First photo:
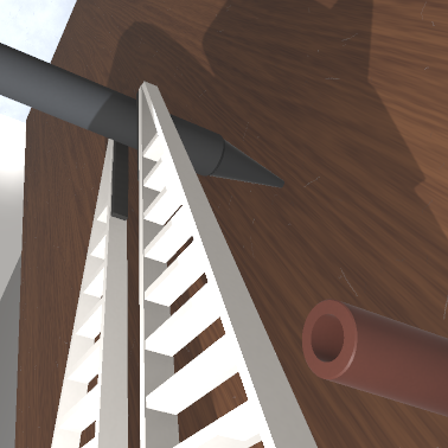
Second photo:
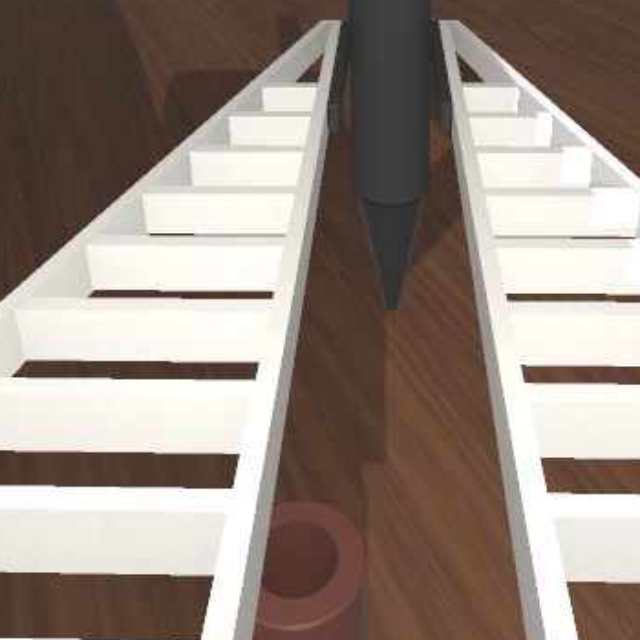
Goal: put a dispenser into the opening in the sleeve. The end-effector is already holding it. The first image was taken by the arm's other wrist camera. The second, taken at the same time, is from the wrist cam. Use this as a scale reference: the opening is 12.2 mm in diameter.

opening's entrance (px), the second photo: [296, 558]
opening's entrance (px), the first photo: [326, 337]
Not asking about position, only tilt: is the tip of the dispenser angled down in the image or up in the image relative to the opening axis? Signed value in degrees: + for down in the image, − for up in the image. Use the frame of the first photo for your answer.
1
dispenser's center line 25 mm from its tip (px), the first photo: [208, 154]
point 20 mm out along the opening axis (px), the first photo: [263, 316]
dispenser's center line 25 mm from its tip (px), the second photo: [390, 180]
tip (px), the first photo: [281, 184]
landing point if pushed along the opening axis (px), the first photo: [324, 201]
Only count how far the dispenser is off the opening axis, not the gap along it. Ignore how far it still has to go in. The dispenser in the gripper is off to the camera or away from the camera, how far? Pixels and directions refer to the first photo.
Away from the camera, 16 mm.
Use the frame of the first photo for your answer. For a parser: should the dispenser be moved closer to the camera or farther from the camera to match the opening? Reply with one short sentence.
It should be moved closer to the camera.
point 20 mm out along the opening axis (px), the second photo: [290, 451]
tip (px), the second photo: [391, 307]
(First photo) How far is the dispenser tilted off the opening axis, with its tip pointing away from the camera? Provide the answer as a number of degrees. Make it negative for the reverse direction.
-2
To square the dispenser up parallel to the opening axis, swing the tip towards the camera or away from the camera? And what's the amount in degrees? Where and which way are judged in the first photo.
2 degrees away
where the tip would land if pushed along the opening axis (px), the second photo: [391, 377]
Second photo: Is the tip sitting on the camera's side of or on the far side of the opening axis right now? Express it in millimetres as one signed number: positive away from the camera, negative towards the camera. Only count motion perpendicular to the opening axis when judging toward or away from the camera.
36
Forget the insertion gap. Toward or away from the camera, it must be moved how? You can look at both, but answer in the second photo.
Toward the camera
